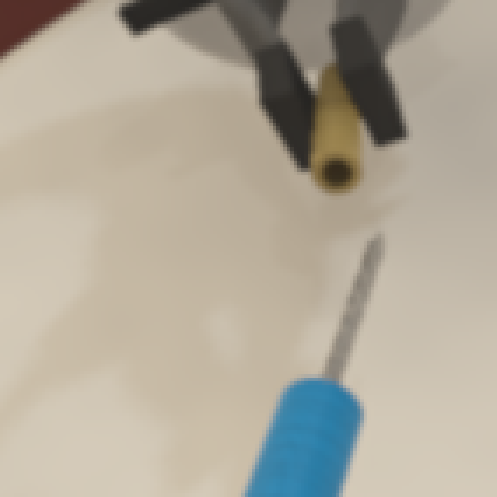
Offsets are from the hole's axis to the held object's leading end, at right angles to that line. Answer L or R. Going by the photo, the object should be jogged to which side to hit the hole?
L

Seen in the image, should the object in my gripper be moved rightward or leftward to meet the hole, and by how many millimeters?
Leftward, 6.5 mm

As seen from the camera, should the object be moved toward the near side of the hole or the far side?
far

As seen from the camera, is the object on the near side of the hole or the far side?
near

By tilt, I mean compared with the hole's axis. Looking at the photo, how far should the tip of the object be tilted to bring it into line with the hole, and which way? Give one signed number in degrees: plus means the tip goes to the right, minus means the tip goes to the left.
-11.3°

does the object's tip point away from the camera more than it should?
no

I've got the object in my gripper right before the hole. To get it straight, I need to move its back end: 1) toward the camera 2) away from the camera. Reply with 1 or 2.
1
